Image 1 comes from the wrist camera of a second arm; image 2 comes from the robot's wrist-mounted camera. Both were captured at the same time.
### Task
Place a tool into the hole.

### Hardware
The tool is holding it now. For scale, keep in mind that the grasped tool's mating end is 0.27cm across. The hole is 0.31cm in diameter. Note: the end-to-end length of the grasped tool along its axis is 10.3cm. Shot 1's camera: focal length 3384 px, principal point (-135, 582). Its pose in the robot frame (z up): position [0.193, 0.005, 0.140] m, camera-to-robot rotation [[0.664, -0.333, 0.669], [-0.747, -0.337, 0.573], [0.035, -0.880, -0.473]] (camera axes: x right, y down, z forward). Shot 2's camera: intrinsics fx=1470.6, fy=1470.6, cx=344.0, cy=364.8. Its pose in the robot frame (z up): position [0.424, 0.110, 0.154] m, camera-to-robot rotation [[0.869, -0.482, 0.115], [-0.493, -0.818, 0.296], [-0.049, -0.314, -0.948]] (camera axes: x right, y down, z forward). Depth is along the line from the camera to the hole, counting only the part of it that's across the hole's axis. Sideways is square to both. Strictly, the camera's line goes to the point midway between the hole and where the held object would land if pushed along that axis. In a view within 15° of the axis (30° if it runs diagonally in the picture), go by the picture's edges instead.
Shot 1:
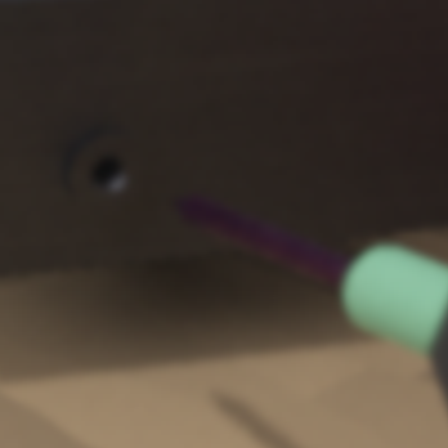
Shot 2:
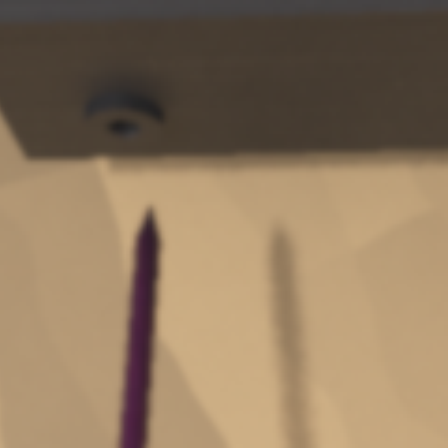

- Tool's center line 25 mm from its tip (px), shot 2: (133, 436)
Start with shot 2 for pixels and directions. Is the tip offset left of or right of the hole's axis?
Right
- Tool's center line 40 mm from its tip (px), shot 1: (381, 289)
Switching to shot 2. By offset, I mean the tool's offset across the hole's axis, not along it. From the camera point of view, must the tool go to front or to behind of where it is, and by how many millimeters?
To behind, 0.8 mm
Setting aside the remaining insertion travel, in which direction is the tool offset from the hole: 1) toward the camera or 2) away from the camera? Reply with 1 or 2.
1
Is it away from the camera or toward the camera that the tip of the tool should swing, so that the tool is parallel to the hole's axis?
Toward
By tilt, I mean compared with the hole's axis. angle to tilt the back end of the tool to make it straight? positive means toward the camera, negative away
-11°
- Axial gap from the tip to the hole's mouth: 8.5 mm
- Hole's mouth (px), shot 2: (123, 128)
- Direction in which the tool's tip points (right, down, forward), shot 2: [0.00, -0.87, 0.49]
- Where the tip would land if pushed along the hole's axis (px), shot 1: (138, 168)
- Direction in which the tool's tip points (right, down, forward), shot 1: [-0.34, -0.28, 0.90]
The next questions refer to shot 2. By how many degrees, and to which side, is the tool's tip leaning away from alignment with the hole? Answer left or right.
2 degrees, right
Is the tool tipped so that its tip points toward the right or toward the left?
Its tip points toward the right.
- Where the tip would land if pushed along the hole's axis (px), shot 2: (153, 127)
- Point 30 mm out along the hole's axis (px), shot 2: (109, 419)
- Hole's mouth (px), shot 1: (108, 173)
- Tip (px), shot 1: (175, 201)
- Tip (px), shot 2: (150, 206)
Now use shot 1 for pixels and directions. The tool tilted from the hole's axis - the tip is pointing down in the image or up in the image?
Down
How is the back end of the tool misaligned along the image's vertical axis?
Tilted up
